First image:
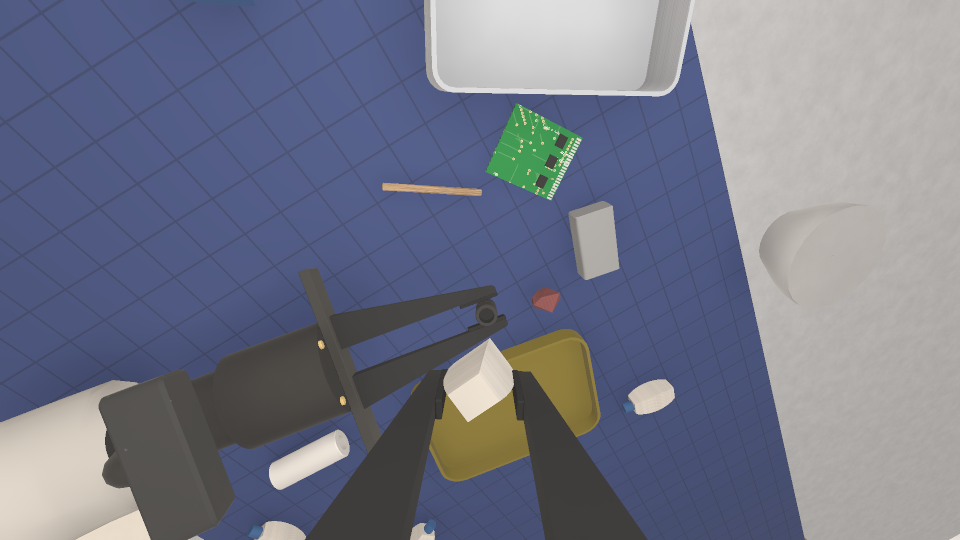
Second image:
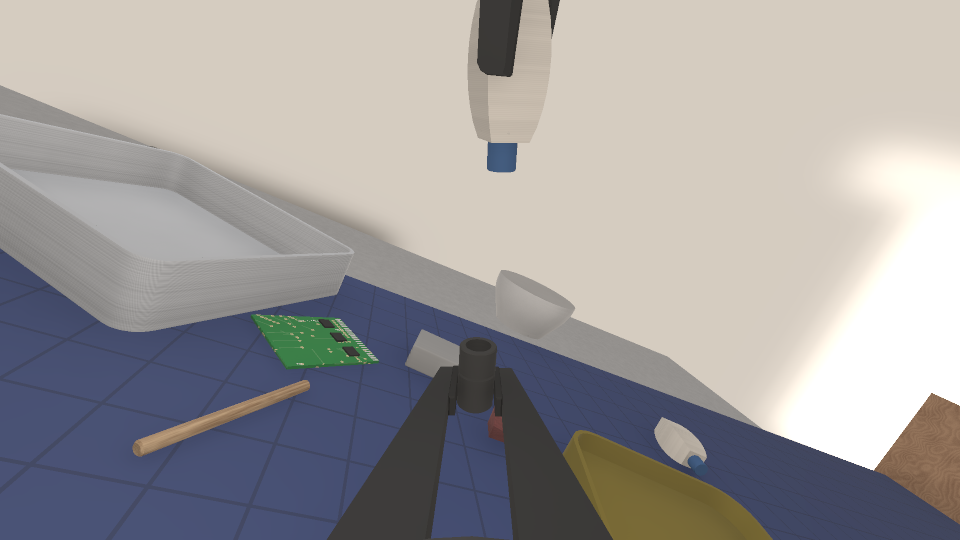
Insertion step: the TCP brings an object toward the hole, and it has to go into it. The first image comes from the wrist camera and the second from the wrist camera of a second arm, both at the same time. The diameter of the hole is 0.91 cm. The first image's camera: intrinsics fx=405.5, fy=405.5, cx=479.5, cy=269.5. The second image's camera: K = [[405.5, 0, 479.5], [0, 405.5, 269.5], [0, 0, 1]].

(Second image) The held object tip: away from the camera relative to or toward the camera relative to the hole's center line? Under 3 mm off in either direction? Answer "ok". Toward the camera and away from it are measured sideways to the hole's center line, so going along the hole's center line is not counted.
ok
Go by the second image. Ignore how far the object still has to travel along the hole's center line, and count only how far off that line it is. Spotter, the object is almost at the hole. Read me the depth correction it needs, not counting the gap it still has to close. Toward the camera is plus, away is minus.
-1.4 mm
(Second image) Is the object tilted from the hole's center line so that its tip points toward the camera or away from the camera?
Away
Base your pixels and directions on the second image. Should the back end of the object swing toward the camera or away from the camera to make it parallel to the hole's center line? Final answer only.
Away
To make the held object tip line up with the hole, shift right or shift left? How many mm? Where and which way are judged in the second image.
Left, 3.3 mm
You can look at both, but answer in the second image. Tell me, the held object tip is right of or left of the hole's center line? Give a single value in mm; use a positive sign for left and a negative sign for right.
-3.3
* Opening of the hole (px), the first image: (486, 315)
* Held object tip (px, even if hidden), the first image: (487, 352)
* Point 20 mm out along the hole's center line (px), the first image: (487, 323)
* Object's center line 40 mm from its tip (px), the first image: (476, 388)
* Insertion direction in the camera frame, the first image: [0.00, -0.10, 0.99]
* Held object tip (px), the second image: (501, 170)
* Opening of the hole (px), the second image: (478, 345)
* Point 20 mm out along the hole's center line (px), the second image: (482, 291)
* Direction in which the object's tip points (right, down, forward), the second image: [-0.03, 0.92, 0.40]
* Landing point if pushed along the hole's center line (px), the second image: (487, 347)
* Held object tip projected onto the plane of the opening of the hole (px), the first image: (486, 321)
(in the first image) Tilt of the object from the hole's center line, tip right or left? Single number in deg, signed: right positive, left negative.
6
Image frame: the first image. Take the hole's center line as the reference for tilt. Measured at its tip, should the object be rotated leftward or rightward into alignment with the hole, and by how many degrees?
Leftward, 6°
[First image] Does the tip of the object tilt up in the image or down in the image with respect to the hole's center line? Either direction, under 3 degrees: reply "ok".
ok
